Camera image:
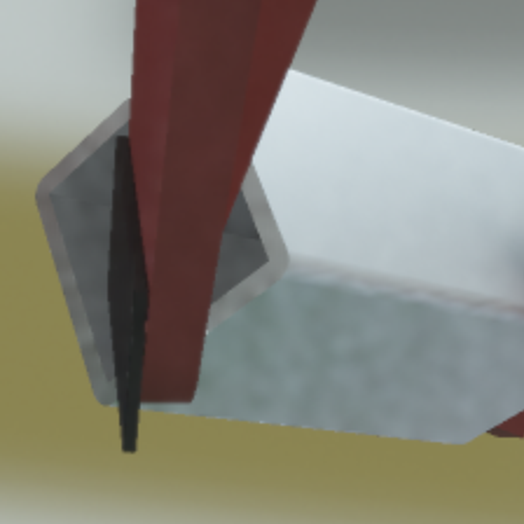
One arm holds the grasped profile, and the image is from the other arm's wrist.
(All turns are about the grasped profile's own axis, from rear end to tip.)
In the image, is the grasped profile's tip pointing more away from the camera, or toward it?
toward

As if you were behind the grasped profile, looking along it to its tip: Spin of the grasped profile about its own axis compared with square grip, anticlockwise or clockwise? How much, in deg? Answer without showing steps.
29° clockwise

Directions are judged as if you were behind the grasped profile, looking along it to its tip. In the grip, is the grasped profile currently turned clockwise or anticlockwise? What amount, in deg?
29° clockwise
